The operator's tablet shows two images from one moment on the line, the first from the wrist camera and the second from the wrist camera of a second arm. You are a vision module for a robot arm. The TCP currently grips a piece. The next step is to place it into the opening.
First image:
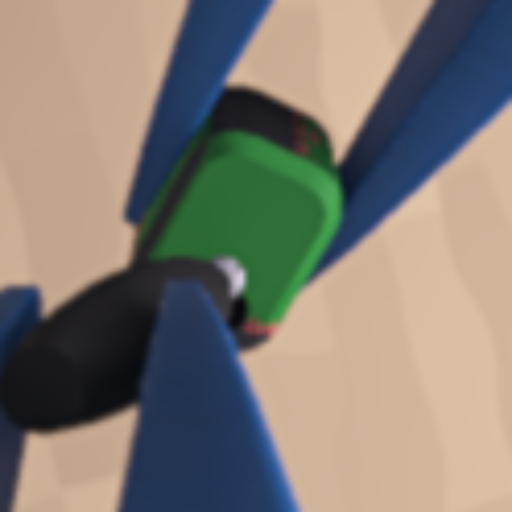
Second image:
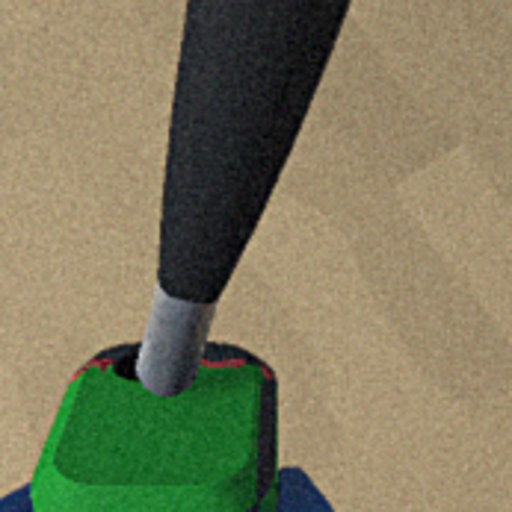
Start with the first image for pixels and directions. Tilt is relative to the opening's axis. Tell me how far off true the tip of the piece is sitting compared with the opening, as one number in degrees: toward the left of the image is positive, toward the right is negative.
-7°
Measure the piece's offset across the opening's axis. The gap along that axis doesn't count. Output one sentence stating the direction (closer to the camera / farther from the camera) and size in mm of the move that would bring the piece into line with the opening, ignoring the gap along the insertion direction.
Move it 4.9 mm farther from the camera.
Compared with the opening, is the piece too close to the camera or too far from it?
Too close
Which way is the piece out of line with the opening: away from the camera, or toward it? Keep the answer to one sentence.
It is out of line toward the camera.
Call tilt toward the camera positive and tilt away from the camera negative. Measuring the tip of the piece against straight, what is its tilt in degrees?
-22°
